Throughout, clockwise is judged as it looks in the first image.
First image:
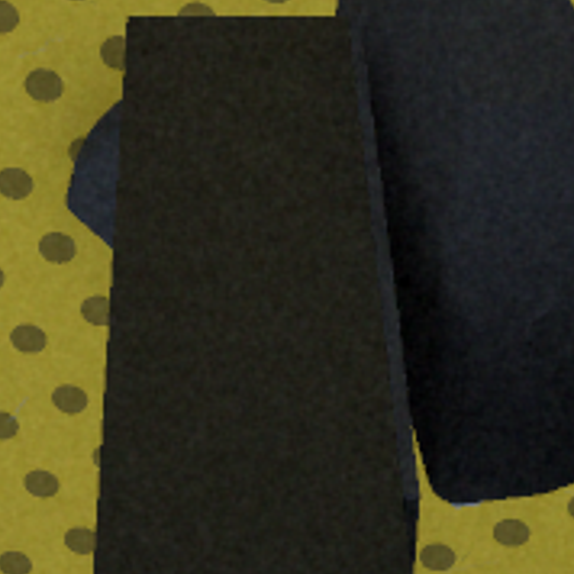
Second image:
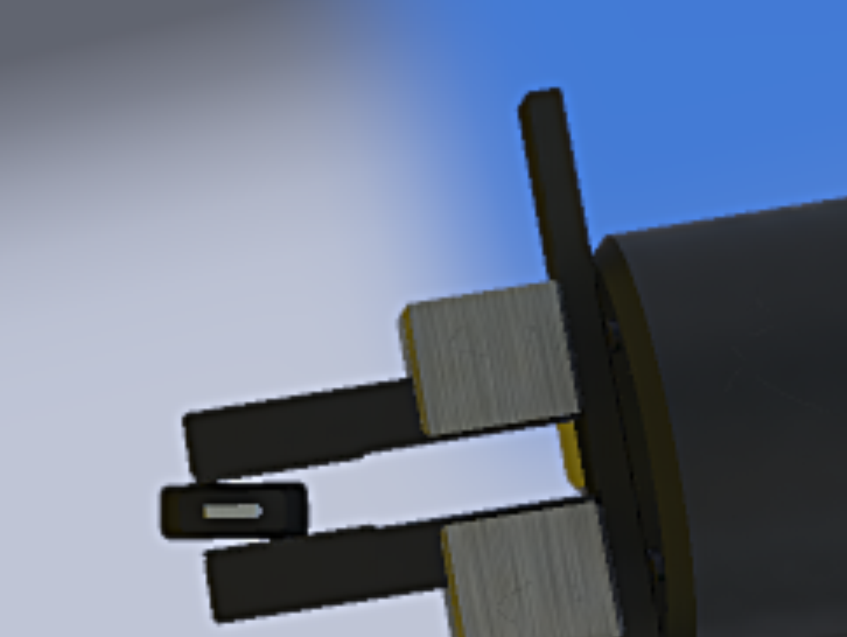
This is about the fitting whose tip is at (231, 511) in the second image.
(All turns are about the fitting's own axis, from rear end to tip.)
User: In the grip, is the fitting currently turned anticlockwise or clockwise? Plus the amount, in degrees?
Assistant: 8° anticlockwise
